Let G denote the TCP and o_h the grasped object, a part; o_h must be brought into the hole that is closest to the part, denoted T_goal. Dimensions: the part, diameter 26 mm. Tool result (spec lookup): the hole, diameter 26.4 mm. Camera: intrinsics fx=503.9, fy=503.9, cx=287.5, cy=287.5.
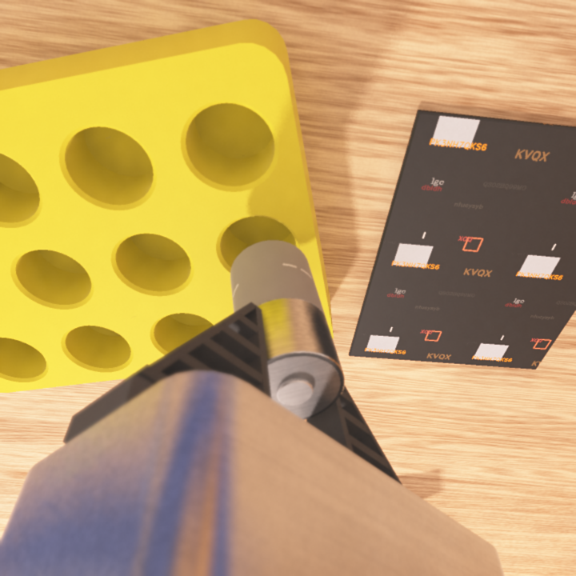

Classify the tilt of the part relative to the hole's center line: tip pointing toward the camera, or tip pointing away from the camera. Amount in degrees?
4° away
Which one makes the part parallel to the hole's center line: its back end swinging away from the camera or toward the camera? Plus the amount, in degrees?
4° away
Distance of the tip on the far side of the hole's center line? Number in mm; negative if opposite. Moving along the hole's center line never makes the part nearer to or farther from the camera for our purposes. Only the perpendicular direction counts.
0.0
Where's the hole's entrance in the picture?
[258, 250]
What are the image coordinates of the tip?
[270, 273]
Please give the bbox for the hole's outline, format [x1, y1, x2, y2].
[220, 218, 296, 279]
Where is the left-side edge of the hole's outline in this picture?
[219, 248]
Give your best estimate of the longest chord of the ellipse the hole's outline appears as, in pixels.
77
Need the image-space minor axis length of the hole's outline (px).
61
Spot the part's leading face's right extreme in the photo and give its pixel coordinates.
[308, 272]
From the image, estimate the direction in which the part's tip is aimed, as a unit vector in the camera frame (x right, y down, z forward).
[-0.15, -0.60, 0.78]
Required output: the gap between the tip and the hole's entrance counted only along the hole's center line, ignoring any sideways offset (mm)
11.9
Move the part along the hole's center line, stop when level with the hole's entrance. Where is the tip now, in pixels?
[271, 251]
